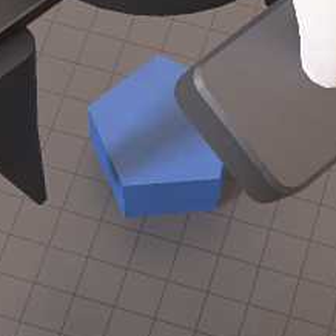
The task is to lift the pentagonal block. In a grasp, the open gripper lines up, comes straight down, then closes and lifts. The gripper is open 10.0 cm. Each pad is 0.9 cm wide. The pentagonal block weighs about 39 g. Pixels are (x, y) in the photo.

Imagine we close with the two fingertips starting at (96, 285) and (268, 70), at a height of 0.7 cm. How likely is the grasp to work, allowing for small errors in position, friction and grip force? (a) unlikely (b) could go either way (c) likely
c
